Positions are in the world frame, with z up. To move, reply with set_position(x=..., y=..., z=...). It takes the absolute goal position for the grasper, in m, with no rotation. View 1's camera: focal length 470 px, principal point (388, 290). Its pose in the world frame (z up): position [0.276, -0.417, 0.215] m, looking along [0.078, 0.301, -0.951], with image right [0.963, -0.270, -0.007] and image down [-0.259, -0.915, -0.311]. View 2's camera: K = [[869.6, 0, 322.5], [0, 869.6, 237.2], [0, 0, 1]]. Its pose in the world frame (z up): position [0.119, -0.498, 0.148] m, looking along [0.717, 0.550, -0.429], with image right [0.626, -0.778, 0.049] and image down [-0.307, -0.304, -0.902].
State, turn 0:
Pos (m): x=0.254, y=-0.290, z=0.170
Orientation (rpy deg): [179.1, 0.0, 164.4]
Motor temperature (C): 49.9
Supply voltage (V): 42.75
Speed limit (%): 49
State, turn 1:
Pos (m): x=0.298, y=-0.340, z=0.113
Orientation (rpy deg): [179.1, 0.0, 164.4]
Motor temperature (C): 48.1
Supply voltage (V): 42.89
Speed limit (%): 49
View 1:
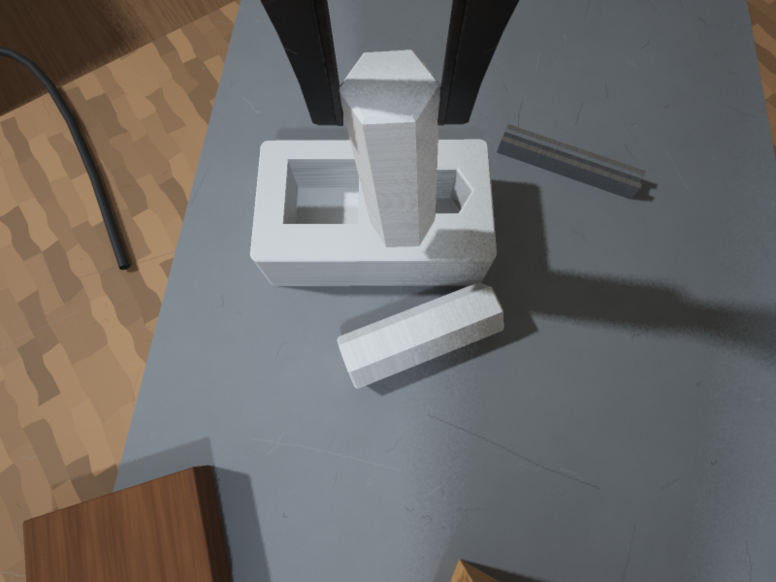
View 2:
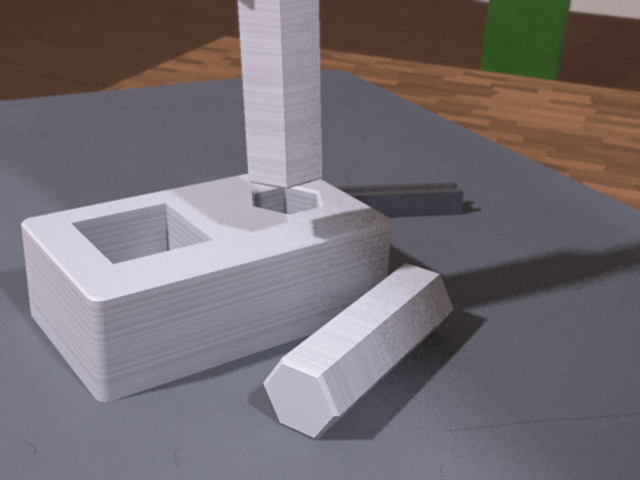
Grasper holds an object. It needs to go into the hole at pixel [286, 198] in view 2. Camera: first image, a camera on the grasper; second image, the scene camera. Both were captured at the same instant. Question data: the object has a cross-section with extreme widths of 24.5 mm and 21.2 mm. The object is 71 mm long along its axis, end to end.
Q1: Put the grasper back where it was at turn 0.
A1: set_position(x=0.254, y=-0.290, z=0.170)
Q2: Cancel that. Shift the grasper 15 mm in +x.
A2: set_position(x=0.313, y=-0.340, z=0.113)
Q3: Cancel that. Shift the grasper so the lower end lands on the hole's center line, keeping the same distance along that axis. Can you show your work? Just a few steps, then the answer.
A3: Now at x=0.298, y=-0.340, z=0.113
Move by x=0.025, y=0.020, z=0.000
x: 0.298 + 0.025 = 0.323
y: -0.340 + 0.020 = -0.320
z: 0.113 + 0.000 = 0.113
=> set_position(x=0.323, y=-0.320, z=0.113)
